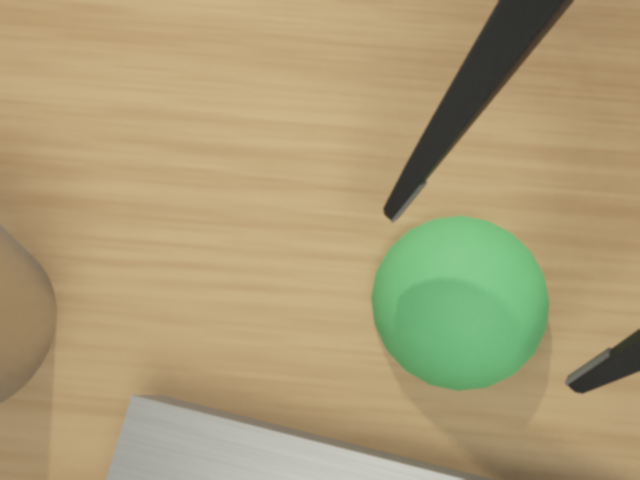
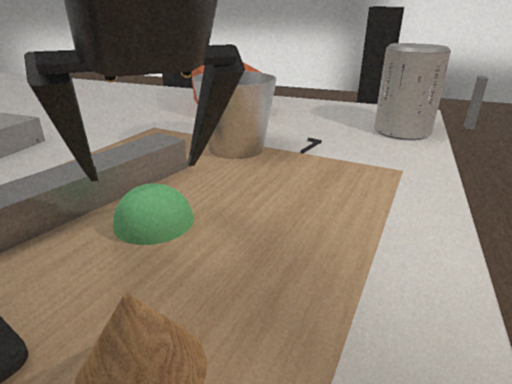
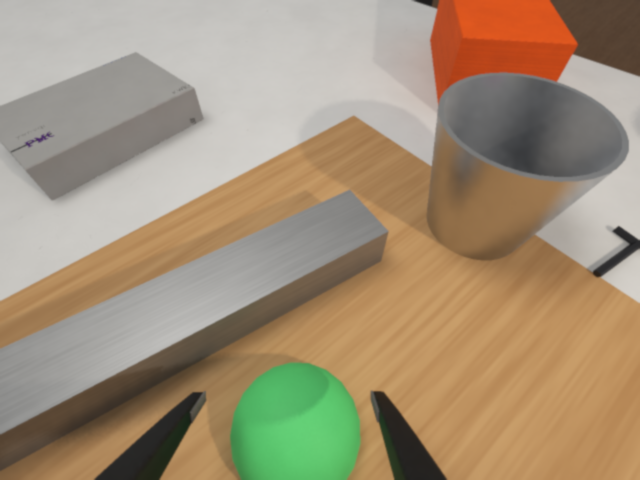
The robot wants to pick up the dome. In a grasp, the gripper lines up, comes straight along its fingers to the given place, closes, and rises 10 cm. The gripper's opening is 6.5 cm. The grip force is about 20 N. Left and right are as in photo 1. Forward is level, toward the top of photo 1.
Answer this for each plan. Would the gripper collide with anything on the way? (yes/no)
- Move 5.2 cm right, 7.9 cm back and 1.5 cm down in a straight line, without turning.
yes
